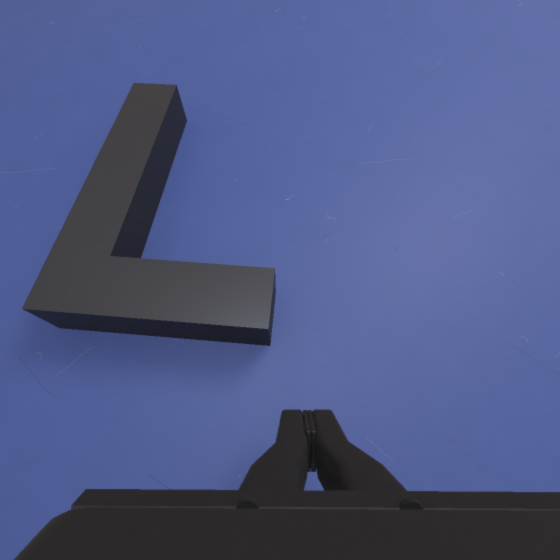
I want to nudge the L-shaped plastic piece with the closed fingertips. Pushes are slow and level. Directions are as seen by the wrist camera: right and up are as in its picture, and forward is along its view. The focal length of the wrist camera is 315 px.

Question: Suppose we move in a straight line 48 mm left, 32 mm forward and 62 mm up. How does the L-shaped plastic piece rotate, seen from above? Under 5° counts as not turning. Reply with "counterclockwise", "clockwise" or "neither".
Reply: counterclockwise

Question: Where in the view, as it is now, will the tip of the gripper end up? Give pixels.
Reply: (202, 269)

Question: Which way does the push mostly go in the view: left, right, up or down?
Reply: up

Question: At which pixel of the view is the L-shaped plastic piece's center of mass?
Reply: (144, 221)

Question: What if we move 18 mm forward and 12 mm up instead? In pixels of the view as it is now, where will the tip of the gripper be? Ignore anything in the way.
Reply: (303, 380)

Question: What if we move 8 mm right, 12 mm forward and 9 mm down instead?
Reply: (323, 434)

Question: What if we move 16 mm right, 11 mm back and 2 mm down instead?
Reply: (353, 447)
